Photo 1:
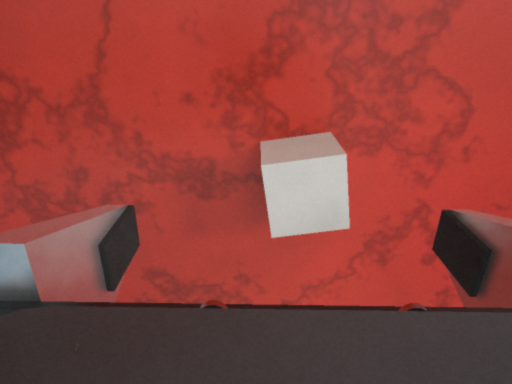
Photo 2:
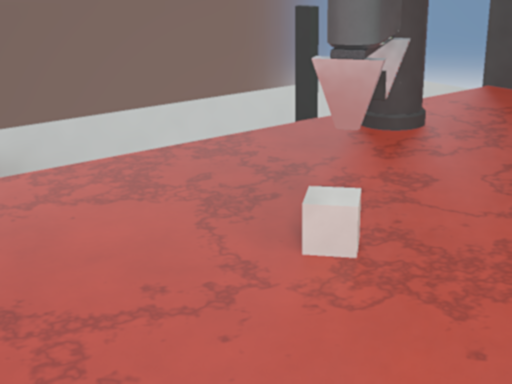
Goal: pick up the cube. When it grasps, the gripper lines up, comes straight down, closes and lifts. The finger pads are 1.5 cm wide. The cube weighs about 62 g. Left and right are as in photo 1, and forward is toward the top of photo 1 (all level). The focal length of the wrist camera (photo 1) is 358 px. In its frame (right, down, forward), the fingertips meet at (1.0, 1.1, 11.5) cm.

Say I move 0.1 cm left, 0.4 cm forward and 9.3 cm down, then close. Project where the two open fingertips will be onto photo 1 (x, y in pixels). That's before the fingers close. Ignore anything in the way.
(186, 136) and (359, 138)

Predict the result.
It's held firmly, and lifts cleanly.
